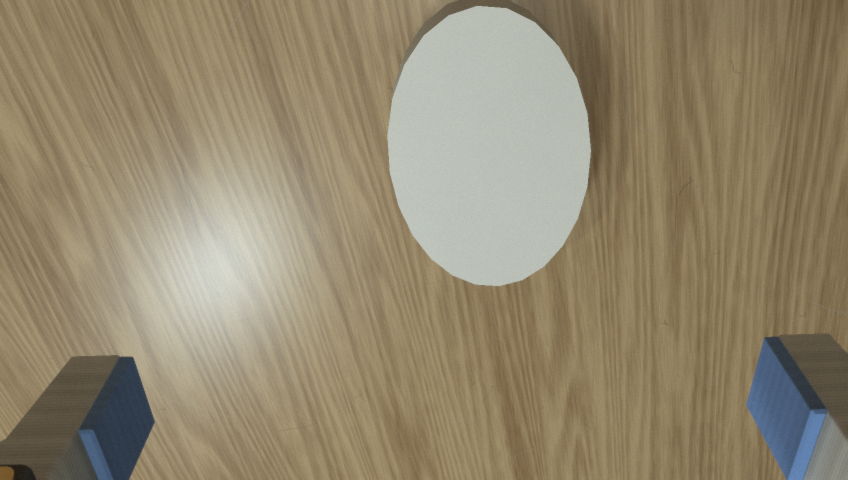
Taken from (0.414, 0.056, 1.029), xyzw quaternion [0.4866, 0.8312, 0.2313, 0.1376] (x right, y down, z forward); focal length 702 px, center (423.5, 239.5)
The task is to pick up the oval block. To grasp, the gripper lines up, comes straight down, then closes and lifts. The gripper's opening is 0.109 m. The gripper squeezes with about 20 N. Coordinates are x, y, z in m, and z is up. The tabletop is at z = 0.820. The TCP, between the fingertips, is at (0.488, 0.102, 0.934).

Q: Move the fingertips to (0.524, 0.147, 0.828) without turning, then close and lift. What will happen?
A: A finger catches its edge, and pushes it aside.

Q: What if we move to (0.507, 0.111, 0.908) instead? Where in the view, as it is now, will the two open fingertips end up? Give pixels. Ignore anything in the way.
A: (199, 377) and (681, 362)

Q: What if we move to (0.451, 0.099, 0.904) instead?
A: (247, 149) and (822, 127)

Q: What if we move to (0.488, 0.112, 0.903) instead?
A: (240, 309) and (734, 293)

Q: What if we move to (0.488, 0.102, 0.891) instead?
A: (208, 260) and (679, 244)

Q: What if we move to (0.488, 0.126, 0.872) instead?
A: (315, 260) and (731, 246)

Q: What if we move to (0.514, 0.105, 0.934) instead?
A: (123, 478) and (676, 464)

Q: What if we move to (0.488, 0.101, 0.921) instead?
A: (167, 342) and (726, 324)
